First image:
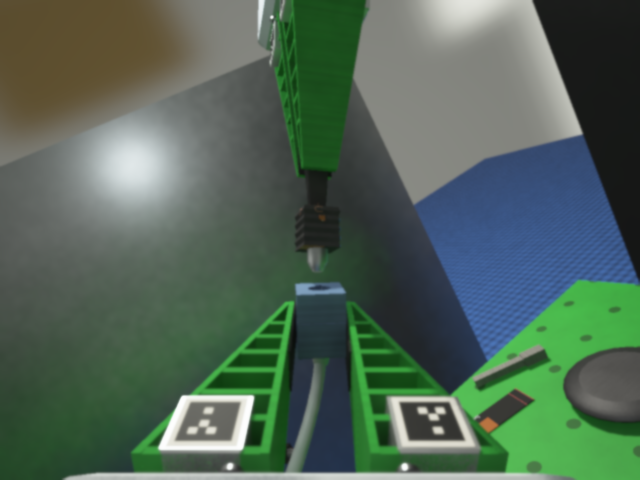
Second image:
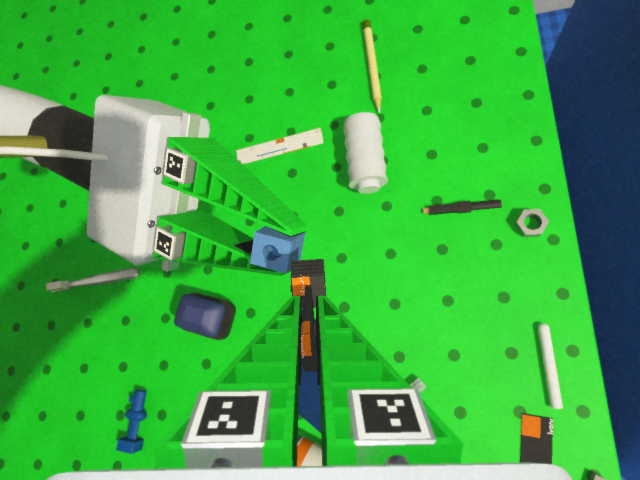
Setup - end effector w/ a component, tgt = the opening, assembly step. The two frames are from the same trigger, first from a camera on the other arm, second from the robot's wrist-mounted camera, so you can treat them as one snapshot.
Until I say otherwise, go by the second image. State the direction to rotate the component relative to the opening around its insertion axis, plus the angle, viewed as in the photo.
clockwise, 14°

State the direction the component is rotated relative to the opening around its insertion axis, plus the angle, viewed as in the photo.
counterclockwise, 14°

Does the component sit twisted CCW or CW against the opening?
It sits twisted 14° CCW.

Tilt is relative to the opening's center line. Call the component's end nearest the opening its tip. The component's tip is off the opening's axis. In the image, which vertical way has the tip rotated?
Up

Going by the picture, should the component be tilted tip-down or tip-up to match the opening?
tip-down

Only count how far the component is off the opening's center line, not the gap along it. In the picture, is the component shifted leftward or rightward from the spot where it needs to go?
It's shifted rightward.

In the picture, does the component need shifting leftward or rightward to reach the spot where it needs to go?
It needs shifting leftward.

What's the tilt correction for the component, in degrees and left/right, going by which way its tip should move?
17° right

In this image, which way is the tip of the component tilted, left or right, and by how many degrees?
Left, 17 degrees

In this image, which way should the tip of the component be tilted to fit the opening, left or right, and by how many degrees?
Right, 17 degrees

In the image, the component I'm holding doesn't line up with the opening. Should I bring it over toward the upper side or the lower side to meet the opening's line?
upper

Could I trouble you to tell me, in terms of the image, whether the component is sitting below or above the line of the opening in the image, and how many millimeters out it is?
Below, 5.1 mm
